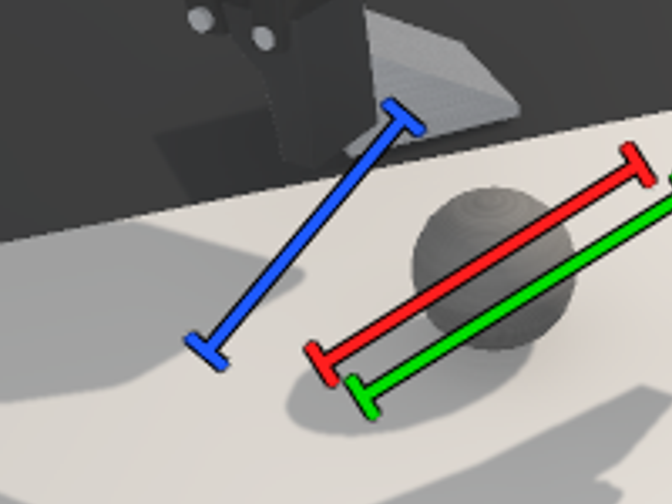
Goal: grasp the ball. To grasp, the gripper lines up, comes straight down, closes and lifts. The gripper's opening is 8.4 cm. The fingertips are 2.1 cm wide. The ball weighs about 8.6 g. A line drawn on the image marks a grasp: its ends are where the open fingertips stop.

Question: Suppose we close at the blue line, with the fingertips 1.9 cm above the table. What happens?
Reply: The fingers miss it, and close on air.
